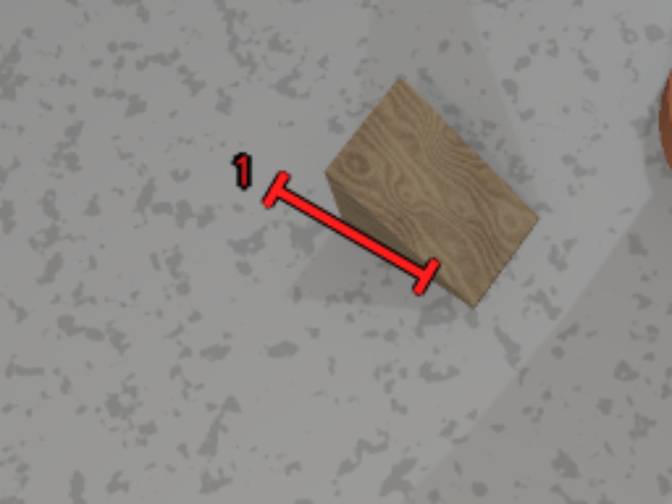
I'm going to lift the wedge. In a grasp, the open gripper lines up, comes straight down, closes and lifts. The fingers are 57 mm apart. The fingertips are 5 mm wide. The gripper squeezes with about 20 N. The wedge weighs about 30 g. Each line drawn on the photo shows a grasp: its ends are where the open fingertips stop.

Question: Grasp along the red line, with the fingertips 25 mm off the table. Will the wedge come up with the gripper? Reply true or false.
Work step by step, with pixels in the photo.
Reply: Open fingertips: (275, 189) and (426, 276)
Way in: clear.
Between the pads: nothing. They close 4 mm to the side of it.
Answer: false
